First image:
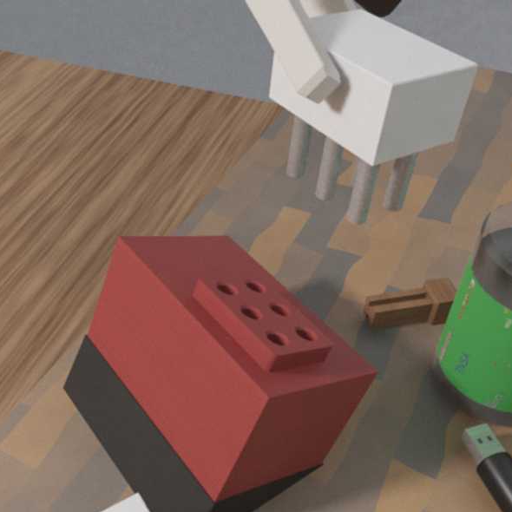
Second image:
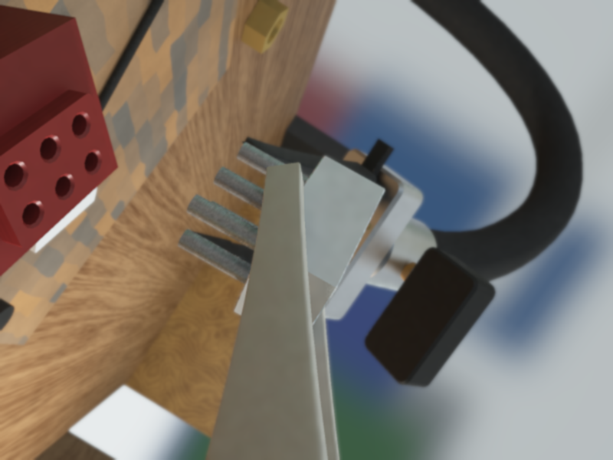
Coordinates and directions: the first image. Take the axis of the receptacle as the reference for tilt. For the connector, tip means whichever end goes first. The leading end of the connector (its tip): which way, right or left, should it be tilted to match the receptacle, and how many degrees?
Left, 13°
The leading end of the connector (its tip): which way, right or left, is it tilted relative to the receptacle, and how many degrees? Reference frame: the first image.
Right, 13°
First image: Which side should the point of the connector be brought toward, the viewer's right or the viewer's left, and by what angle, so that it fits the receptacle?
The viewer's left, 13°
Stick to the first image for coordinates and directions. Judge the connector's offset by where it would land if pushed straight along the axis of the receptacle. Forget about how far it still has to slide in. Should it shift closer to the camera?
No
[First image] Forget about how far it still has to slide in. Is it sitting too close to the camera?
Yes
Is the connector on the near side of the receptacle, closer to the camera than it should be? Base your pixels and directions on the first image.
Yes
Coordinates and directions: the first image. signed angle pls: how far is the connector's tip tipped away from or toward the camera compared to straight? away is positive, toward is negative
+15°
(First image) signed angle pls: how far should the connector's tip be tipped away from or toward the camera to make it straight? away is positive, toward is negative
-15°
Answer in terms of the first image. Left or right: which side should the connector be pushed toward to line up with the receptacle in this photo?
left
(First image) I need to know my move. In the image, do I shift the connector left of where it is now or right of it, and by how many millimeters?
Left of it, 4.5 mm
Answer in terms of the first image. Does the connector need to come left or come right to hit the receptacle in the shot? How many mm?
Left, 4.5 mm
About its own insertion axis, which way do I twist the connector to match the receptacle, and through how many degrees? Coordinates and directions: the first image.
Counterclockwise, through 2 degrees.
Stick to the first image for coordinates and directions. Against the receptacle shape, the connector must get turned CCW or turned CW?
CCW
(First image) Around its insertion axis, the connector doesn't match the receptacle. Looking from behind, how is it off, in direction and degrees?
Clockwise by 2°
